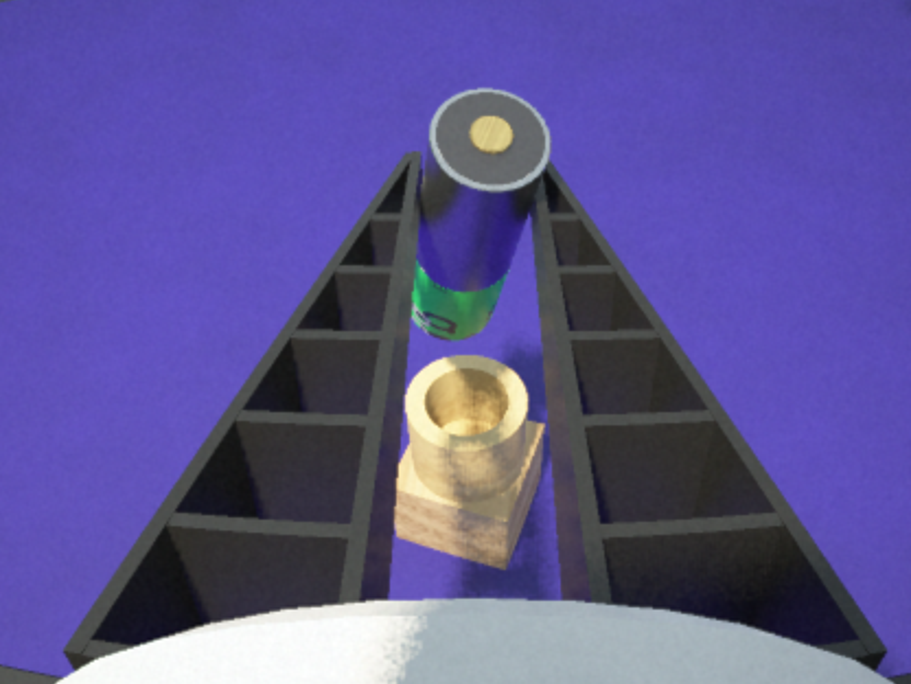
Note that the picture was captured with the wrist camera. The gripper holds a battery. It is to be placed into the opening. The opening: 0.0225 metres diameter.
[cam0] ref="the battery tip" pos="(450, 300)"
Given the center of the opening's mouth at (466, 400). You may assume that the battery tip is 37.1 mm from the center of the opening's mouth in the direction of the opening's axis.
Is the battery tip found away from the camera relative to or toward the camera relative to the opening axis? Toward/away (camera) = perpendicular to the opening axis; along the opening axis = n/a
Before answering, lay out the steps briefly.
Tip at (450, 300), opening at (466, 400)
Gap along the axis ≈ 37.1 mm
Pushed straight in, it lands at (455, 394)
Its miss has a component of 6.7 px away from the camera
Scale that way ≈ 2.97 px/mm
Offset = 6.7 / 2.97 = 2.3 mm
Answer: Away
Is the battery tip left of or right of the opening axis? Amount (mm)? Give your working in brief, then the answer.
Tip at (450, 300), opening at (466, 400)
Gap along the axis ≈ 37.1 mm
Pushed straight in, it lands at (455, 394)
Its miss has a component of 10.7 px left
Scale that way ≈ 3.77 px/mm
Offset = 10.7 / 3.77 = 2.8 mm
Answer: Left, 2.8 mm
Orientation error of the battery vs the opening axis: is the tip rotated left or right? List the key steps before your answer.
Tip at (450, 300)
50 mm back along its center line: (476, 195)
If it were straight, that would be at (443, 128)
The difference has a component of 30.3 px right
At about 5.13 px/mm, that's 30.3 / 5.13 = 5.9 mm
Its back end leans asin(5.9 / 50) = 7° that way, so its tip points left
Answer: Left
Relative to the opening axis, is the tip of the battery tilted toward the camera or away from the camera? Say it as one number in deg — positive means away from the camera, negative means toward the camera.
20
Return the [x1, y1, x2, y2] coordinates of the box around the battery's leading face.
[406, 260, 494, 341]
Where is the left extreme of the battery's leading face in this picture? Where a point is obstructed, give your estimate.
(406, 299)
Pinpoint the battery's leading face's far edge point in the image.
(451, 260)
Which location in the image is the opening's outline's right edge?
(508, 399)
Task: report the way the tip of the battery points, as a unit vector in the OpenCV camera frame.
[-0.12, 0.55, 0.83]
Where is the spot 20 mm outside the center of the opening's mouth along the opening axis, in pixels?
(464, 353)
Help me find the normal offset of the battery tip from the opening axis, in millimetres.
3.6 mm
